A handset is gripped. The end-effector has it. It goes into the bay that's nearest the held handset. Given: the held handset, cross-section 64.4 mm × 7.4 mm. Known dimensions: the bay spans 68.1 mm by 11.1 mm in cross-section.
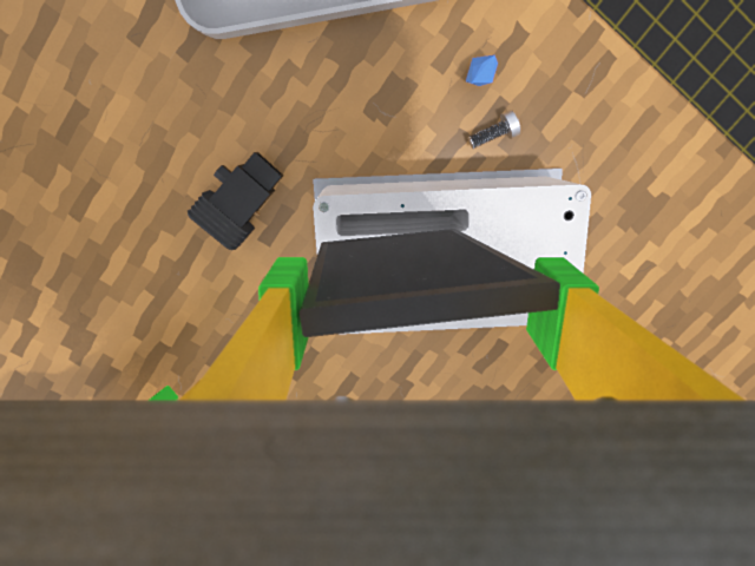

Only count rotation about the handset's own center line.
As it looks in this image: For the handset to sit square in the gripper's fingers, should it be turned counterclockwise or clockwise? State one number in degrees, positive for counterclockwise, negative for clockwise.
-5
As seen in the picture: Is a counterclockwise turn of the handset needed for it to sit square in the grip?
No
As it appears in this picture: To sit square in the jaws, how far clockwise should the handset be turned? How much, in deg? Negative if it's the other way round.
5
